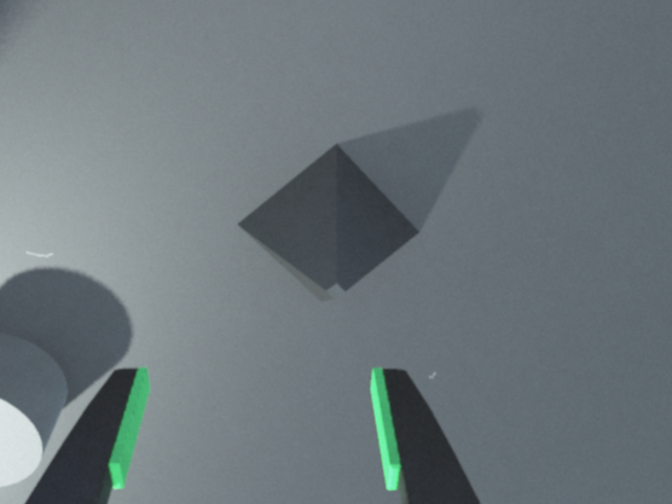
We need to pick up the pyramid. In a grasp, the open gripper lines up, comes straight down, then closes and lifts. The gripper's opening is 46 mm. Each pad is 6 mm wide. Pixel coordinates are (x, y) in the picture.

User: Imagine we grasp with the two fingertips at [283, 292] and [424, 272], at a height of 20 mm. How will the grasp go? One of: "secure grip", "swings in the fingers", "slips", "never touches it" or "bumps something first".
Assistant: slips
